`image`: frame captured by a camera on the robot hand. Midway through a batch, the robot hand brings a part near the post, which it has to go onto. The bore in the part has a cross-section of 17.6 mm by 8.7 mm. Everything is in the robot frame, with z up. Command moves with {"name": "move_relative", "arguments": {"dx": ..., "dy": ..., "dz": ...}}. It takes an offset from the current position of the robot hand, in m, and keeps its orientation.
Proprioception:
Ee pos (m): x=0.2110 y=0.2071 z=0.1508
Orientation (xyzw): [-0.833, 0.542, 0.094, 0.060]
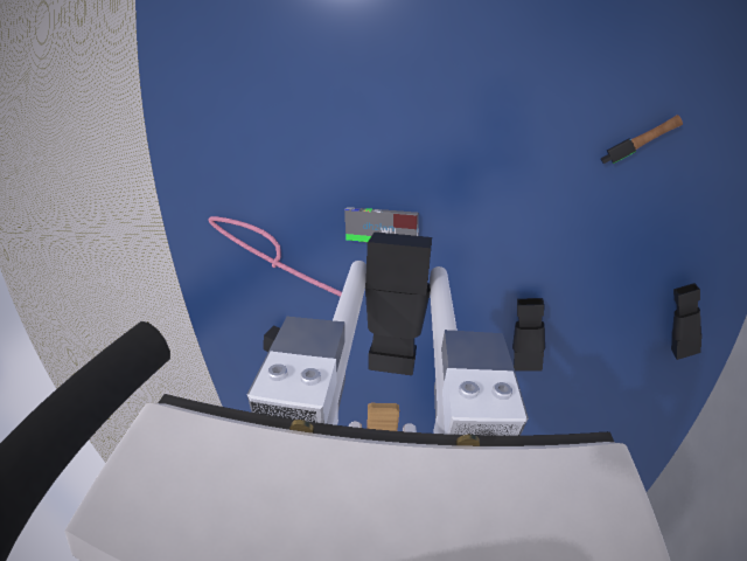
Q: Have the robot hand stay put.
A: {"name": "move_relative", "arguments": {"dx": 0.0000, "dy": 0.0000, "dz": 0.0000}}
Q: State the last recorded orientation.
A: [-0.833, 0.542, 0.094, 0.060]
